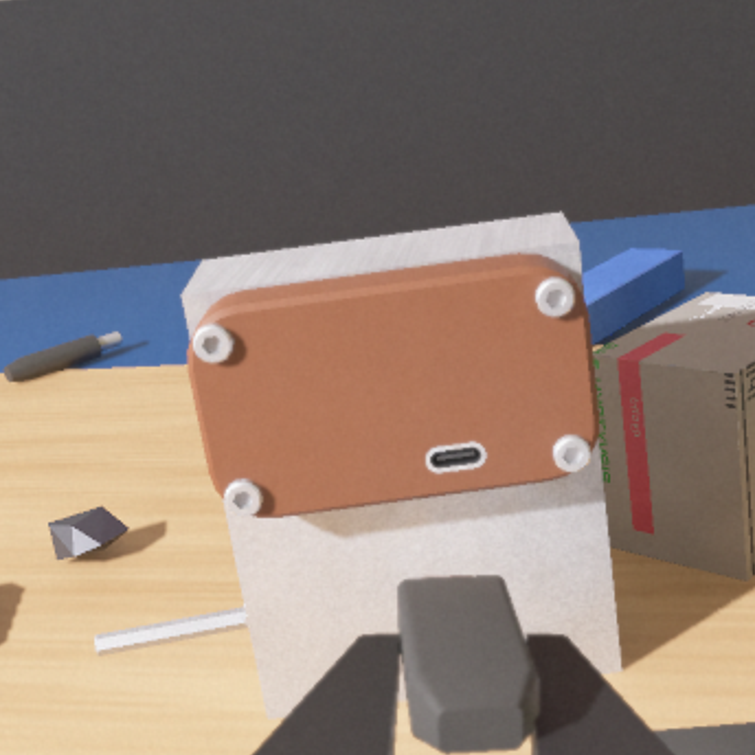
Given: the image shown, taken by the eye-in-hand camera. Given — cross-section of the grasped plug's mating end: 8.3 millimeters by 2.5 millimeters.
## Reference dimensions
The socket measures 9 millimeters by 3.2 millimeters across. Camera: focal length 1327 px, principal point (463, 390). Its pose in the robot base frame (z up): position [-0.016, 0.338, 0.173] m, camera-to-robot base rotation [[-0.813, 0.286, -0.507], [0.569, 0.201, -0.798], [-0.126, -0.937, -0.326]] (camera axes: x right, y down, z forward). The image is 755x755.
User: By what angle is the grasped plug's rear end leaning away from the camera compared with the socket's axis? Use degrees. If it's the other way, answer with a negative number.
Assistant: -5
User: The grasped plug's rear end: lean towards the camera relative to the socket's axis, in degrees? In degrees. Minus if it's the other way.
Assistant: 5
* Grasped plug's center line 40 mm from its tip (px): (479, 727)
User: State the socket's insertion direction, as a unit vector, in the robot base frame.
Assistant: [-0.54, -0.84, 0.00]
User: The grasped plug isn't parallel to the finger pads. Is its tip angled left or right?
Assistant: Left
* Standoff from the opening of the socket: 53.4 mm
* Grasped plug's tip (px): (446, 583)
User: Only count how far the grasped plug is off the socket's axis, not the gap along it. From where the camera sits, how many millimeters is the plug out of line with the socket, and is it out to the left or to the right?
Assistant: 3.1 mm, to the left
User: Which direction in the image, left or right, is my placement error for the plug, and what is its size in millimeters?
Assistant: Left, 3.1 mm
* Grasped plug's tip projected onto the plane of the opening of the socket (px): (436, 441)
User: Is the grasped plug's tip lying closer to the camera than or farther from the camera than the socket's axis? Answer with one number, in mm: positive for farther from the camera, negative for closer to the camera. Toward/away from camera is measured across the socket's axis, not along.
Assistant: -3.4
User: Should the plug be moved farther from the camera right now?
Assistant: Yes
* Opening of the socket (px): (455, 457)
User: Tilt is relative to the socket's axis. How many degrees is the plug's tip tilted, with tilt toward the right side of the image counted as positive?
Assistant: -4°
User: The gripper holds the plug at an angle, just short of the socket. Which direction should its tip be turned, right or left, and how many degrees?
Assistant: Right, 4 degrees
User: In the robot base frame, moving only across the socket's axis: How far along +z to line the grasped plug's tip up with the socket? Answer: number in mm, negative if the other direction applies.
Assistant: -3.5
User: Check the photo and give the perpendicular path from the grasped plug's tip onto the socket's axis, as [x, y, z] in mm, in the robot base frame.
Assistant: [-2.5, 1.6, -3.5]
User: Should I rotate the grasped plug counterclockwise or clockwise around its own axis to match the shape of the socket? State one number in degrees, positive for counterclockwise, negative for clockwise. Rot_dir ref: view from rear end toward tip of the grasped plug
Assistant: 7
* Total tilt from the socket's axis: 6 degrees
